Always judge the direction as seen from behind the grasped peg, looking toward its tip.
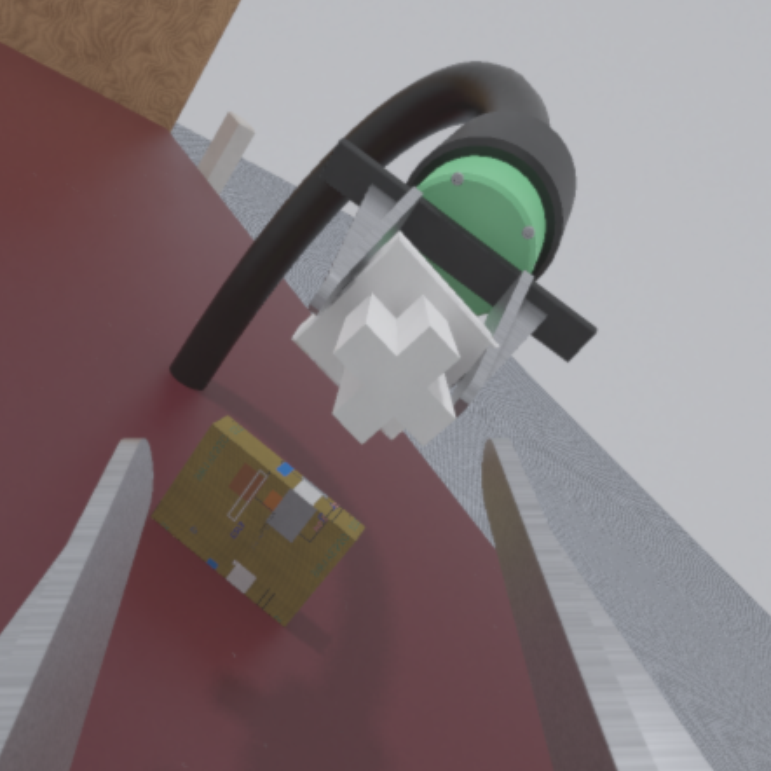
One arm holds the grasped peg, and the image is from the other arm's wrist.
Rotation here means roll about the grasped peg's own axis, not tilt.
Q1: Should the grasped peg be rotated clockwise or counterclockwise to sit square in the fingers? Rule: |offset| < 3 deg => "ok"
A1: clockwise

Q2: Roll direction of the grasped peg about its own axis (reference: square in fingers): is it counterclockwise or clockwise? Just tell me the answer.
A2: counterclockwise
